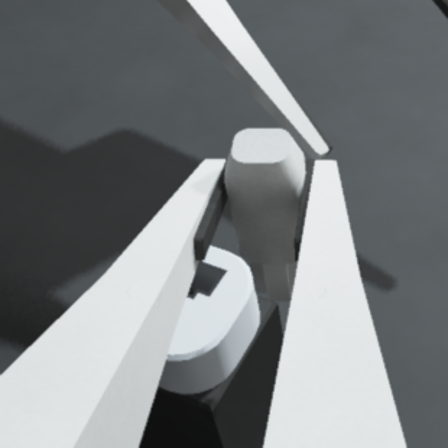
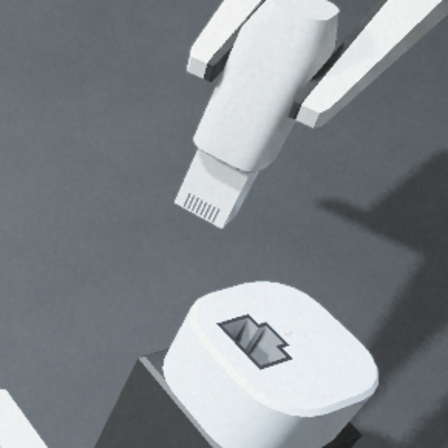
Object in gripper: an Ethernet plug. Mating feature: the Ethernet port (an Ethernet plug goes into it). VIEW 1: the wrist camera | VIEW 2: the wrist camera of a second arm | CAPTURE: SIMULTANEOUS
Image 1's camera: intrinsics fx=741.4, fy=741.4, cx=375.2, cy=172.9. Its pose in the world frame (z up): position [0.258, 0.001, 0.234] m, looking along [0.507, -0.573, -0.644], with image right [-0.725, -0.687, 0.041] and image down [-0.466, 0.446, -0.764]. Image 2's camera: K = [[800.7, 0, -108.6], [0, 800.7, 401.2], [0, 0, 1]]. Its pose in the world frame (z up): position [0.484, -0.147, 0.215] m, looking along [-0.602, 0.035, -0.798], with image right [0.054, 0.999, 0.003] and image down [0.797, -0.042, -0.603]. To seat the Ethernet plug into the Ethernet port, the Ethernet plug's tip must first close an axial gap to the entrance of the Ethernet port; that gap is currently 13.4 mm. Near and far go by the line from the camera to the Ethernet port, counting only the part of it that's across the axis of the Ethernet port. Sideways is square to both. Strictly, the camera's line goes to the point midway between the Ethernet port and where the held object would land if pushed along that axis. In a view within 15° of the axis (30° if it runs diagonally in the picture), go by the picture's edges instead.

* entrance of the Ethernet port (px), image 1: [195, 275]
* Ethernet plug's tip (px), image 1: [281, 282]
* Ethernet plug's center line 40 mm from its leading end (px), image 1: [263, 160]
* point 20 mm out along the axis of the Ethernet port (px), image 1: [181, 224]
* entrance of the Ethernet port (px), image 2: [254, 341]
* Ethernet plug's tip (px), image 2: [204, 210]
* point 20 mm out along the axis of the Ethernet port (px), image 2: [300, 268]
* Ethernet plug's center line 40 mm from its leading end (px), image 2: [293, 26]
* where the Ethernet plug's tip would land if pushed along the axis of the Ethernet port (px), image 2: [181, 257]
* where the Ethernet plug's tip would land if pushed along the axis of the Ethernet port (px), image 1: [286, 314]
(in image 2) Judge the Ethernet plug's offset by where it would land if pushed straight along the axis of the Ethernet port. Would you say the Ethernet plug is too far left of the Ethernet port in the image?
Yes
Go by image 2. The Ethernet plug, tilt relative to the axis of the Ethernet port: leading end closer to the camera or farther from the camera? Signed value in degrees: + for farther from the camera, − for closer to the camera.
0
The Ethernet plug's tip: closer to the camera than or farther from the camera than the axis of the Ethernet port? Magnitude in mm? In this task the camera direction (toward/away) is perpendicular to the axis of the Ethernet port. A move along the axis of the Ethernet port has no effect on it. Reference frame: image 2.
farther, 16.4 mm
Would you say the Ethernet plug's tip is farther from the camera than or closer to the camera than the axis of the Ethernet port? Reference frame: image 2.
farther
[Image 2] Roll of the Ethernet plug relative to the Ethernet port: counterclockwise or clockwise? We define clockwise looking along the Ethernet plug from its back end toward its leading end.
counterclockwise
